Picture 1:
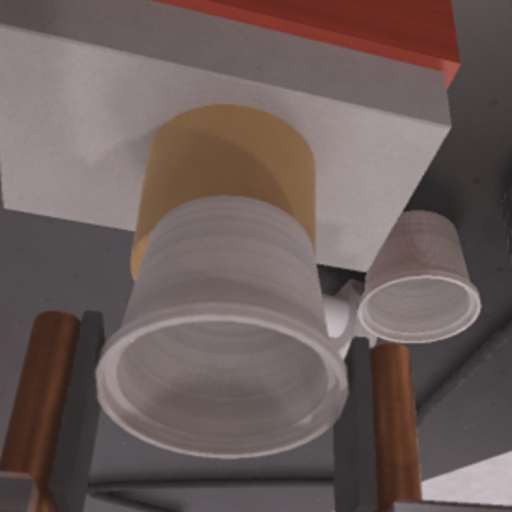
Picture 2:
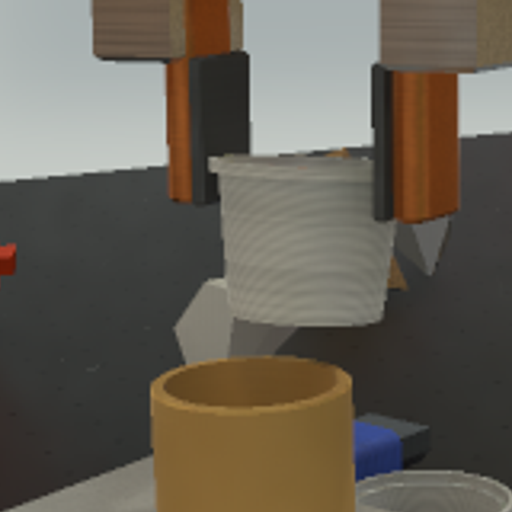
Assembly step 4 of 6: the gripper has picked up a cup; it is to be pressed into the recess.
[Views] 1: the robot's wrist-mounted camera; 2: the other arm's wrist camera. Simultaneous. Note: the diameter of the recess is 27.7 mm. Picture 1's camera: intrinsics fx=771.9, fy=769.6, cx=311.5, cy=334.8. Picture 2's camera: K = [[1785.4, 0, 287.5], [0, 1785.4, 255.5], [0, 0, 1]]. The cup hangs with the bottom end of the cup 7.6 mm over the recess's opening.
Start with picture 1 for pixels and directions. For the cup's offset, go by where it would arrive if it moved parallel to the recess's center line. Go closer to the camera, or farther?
Farther.
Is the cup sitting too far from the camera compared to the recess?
No
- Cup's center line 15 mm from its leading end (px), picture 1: (226, 335)
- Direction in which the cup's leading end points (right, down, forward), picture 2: [-0.04, 0.99, 0.11]
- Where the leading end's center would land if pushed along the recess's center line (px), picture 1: (234, 220)
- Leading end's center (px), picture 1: (231, 258)
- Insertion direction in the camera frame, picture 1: [0.00, -0.85, 0.53]
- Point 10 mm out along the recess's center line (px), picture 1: (220, 325)
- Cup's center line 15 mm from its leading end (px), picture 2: (308, 223)
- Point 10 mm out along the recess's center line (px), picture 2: (248, 320)
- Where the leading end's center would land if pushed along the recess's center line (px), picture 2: (306, 359)
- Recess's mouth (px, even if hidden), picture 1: (223, 277)
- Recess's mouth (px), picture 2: (250, 381)
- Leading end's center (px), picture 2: (305, 314)
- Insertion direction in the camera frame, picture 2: [0.03, 0.98, 0.21]
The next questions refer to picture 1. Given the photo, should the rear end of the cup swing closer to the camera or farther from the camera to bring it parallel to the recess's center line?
Farther
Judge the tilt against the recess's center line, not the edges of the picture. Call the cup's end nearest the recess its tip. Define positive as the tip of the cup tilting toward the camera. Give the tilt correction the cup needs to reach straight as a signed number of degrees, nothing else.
6.9
